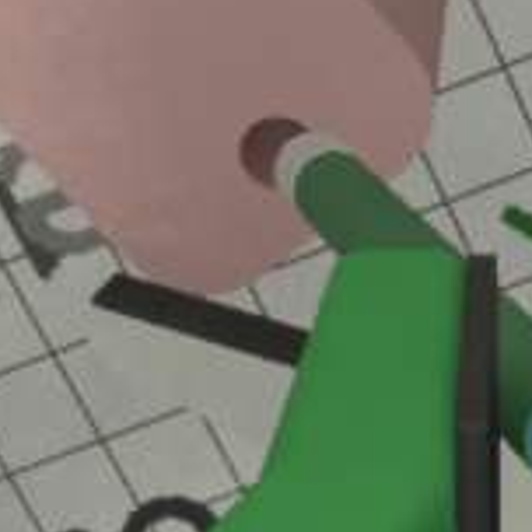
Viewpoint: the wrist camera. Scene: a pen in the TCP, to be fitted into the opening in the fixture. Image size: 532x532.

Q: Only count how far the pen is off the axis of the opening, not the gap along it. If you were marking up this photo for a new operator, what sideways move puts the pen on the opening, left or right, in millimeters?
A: Left, 3.2 mm

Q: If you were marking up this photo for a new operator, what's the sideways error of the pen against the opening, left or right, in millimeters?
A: Right, 3.2 mm

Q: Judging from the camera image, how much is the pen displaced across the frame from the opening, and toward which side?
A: 3.2 mm toward the right

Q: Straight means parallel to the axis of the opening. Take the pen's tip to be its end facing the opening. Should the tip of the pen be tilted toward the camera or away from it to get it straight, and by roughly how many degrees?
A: Toward the camera, 16°

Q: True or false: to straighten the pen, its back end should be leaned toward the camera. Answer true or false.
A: false

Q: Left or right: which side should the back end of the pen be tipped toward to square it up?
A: Left

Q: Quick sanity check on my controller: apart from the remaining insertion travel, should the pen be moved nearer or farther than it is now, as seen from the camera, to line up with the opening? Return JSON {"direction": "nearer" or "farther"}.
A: {"direction": "farther"}

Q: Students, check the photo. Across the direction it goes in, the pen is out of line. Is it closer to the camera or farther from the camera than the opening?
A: Closer

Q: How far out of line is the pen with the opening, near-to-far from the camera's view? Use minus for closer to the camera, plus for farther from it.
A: -3.7 mm
